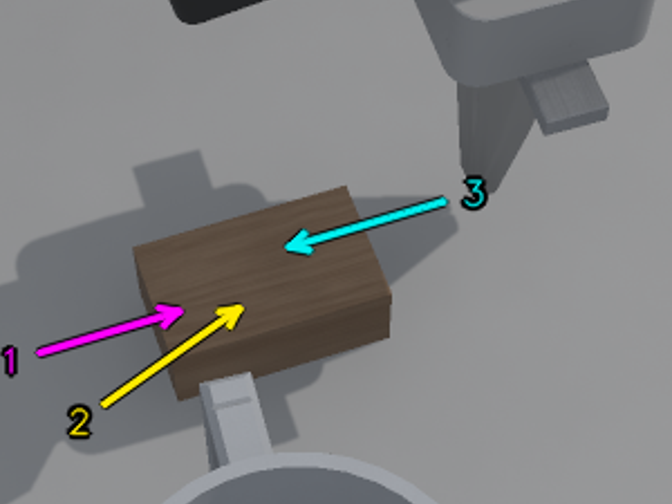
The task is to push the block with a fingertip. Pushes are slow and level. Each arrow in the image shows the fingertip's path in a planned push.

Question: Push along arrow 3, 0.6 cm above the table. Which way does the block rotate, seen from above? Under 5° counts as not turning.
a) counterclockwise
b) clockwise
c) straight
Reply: a

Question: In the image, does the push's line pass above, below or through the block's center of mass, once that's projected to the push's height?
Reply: Above it

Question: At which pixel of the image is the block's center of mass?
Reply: (262, 293)
